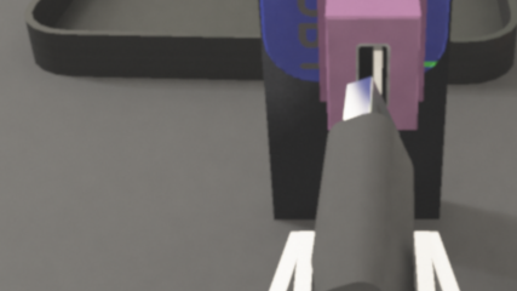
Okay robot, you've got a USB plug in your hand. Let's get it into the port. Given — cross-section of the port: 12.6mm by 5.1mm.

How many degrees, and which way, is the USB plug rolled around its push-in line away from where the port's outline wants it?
22.6° counterclockwise.
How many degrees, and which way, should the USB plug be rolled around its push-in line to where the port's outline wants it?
22.6° clockwise.
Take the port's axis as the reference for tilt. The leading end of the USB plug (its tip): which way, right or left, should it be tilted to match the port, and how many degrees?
Left, 2.6°
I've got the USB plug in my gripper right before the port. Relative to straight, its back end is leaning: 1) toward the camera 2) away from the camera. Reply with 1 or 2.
1
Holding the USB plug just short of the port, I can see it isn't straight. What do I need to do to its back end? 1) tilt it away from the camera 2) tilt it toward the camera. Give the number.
1
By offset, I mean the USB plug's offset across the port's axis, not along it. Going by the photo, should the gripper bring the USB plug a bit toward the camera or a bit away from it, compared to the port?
A bit away from the camera, 2 mm.
